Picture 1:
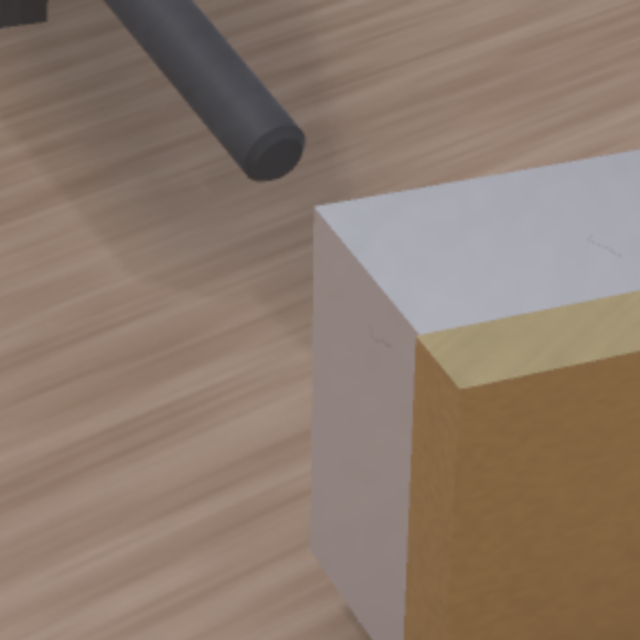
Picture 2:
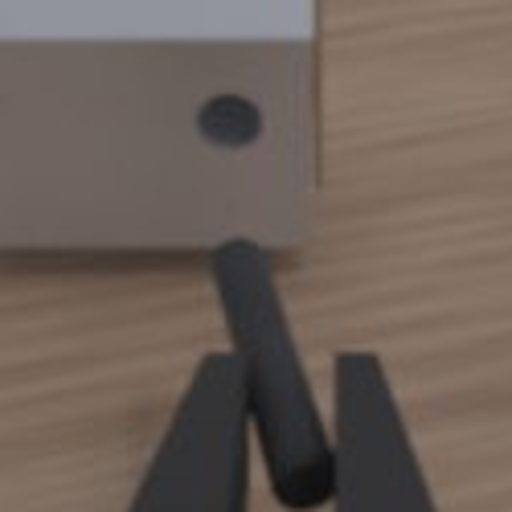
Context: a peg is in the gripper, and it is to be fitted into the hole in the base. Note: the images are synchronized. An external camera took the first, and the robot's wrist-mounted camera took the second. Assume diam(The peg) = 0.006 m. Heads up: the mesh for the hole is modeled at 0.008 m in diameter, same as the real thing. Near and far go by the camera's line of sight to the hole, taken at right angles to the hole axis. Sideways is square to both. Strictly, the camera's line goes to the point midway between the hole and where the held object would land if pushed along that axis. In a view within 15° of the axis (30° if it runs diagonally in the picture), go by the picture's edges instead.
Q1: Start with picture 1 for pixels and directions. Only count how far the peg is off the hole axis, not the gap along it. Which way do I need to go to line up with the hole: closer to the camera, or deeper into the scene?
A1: Deeper into the scene.
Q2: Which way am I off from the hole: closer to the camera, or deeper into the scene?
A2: Closer to the camera.
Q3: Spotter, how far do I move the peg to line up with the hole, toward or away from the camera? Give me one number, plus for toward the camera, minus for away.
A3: -1 mm
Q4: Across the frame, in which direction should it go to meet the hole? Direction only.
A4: right
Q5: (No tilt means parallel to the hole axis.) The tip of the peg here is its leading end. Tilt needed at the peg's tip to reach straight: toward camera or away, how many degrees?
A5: Toward, 18°
